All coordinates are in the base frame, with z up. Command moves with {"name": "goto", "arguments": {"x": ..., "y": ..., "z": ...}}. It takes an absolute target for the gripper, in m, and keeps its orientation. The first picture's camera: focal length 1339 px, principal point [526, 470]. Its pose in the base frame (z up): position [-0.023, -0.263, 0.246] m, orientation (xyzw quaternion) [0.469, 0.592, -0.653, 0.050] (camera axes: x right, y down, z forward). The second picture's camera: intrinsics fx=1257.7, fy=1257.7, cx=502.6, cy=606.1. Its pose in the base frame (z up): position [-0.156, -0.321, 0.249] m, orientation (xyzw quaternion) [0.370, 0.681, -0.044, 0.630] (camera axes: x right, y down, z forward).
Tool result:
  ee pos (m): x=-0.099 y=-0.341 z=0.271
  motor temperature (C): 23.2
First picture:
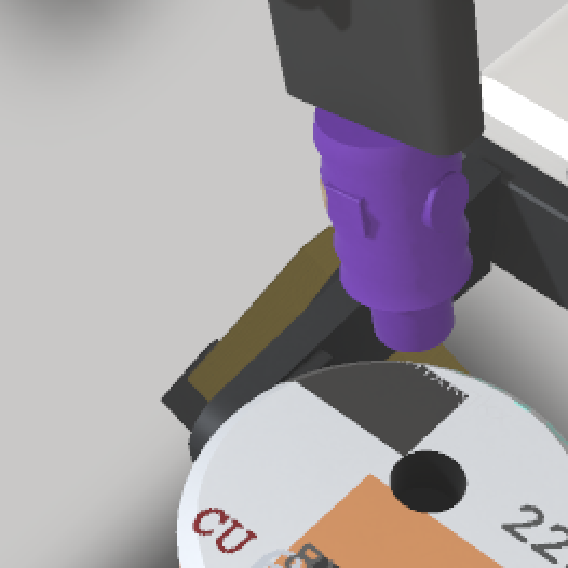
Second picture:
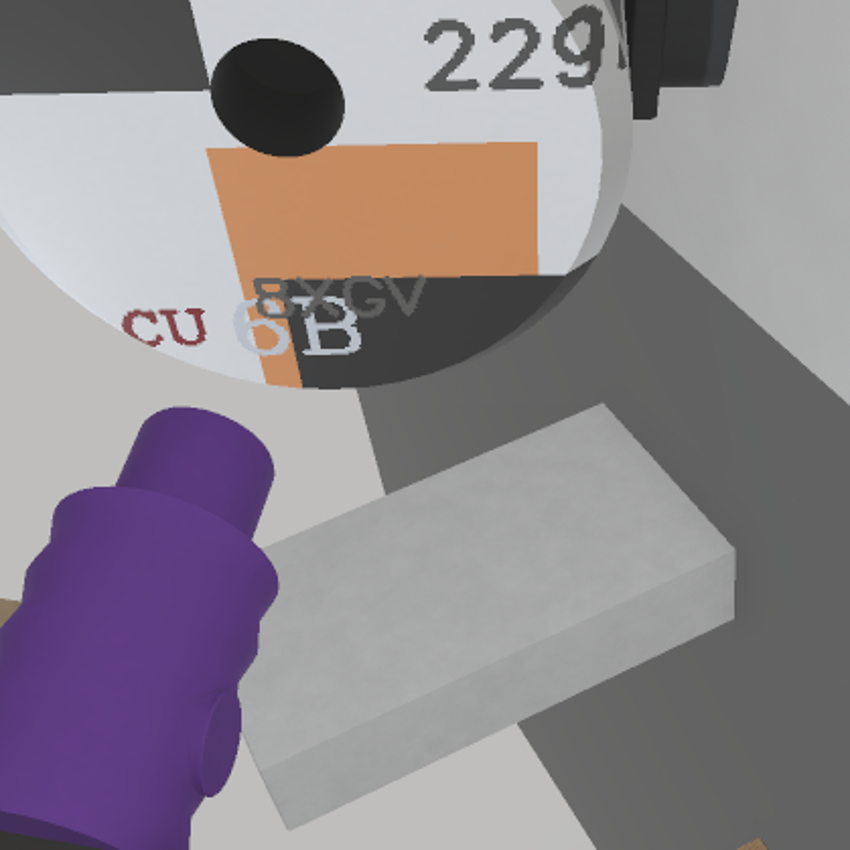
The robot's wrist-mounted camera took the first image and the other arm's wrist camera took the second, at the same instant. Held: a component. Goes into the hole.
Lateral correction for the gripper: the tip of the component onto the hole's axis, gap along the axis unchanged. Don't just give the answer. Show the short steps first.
Now at x=-0.099 y=-0.341 z=0.271
Move by x=-0.004 y=0.001 z=-0.002
x: -0.099 - 0.004 = -0.103
y: -0.341 + 0.001 = -0.340
z: 0.271 - 0.002 = 0.269
Answer: {"name": "goto", "arguments": {"x": -0.103, "y": -0.340, "z": 0.269}}

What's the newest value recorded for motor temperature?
23.2 C

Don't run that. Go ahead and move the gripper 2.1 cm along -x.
{"name": "goto", "arguments": {"x": -0.120, "y": -0.341, "z": 0.271}}
